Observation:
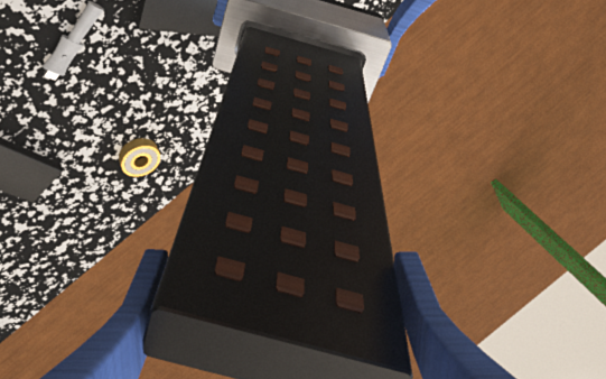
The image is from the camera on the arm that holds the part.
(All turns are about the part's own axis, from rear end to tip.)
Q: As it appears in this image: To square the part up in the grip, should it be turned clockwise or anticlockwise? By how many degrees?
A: Anticlockwise, 16 degrees

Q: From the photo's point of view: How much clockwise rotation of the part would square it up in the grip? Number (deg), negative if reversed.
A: -16

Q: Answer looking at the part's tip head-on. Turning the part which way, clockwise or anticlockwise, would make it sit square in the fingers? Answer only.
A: Clockwise

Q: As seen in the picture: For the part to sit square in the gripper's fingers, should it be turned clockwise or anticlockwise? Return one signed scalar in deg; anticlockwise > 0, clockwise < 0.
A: 16
